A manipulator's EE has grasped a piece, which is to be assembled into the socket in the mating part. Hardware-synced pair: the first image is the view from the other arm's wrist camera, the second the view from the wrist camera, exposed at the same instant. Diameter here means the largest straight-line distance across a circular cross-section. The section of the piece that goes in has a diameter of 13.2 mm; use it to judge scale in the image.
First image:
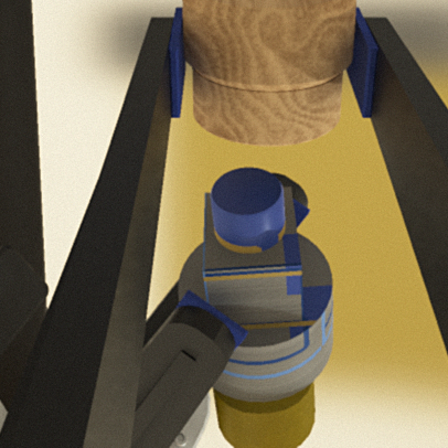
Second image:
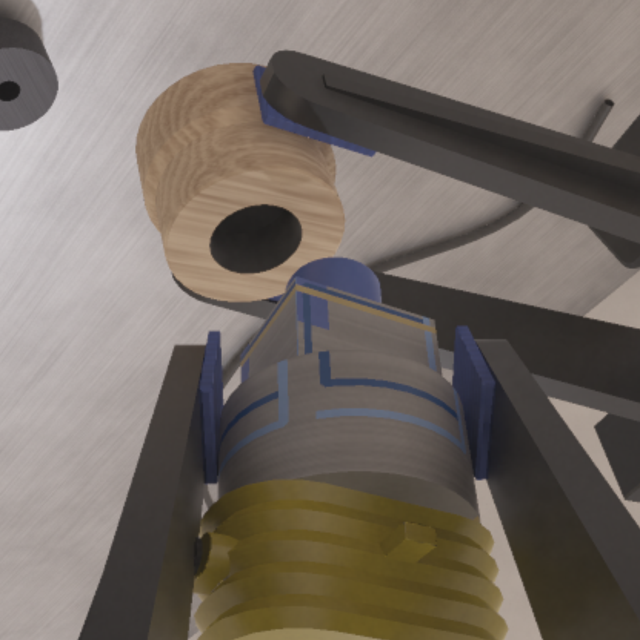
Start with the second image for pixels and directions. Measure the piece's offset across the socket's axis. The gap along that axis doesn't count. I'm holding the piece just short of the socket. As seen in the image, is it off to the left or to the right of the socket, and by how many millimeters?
To the right, 8 mm
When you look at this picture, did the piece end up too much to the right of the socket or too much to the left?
right
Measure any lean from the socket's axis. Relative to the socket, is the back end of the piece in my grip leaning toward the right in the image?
No
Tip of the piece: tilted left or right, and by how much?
Right by 11.0°
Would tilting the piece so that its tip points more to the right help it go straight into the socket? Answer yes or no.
no
